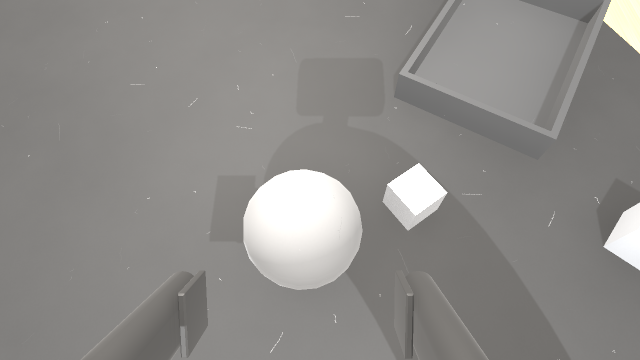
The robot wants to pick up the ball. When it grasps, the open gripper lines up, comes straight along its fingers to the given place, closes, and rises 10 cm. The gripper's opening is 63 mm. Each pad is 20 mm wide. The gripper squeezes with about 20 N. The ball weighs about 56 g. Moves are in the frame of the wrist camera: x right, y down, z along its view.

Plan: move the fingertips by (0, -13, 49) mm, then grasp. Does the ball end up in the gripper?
Yes
